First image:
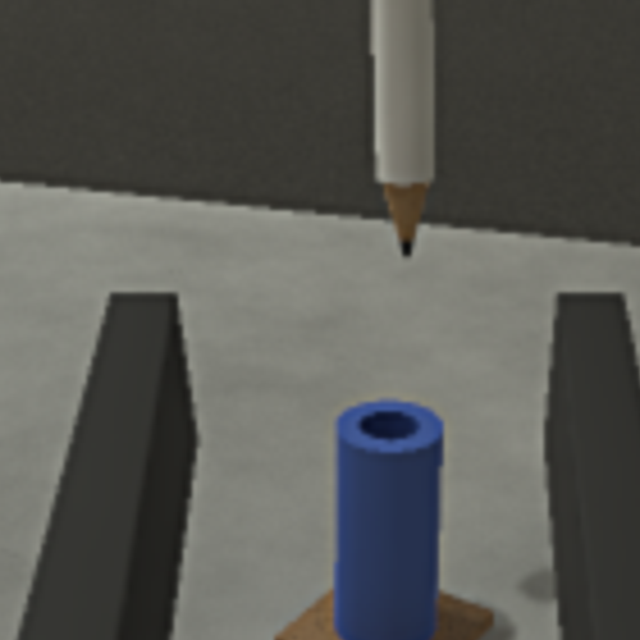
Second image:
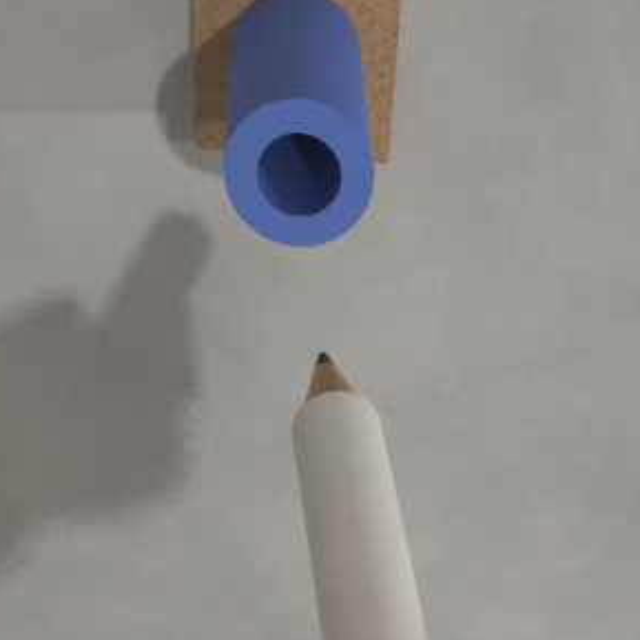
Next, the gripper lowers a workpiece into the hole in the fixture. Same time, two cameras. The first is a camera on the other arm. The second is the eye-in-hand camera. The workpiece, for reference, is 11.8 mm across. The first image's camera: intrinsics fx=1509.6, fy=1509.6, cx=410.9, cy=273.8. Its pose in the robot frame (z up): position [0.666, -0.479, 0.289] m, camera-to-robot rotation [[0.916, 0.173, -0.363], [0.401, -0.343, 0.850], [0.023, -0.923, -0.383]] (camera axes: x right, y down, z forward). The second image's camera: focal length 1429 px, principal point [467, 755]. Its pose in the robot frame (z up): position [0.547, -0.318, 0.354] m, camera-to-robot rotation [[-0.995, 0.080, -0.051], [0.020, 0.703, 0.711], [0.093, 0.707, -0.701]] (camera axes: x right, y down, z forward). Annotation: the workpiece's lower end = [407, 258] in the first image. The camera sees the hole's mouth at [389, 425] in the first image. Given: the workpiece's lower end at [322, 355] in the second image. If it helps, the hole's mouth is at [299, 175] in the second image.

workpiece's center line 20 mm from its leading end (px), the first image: [405, 162]
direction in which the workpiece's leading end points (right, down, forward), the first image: [0.02, 0.96, 0.29]
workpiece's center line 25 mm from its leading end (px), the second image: [343, 467]
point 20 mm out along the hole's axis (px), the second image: [300, 236]
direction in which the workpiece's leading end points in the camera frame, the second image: [-0.17, -0.75, 0.64]
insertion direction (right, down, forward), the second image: [-0.09, -0.71, 0.70]
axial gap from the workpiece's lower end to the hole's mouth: 32.8 mm
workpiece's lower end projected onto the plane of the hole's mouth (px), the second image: [318, 247]
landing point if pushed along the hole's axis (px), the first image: [403, 400]
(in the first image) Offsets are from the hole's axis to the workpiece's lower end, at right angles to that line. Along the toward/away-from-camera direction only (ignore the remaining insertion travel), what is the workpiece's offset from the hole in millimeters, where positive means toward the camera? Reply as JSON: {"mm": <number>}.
{"mm": -11.1}
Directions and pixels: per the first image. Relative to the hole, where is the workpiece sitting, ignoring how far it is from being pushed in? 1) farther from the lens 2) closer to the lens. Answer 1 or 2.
1
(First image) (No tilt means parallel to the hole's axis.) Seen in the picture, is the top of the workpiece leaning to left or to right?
left
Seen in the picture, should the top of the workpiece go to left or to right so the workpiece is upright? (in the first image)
right
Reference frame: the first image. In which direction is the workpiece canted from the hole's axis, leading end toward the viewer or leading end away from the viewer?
toward
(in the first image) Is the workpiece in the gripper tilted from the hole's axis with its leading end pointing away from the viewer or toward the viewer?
toward
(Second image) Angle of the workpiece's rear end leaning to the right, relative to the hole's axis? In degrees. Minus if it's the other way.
+4.6
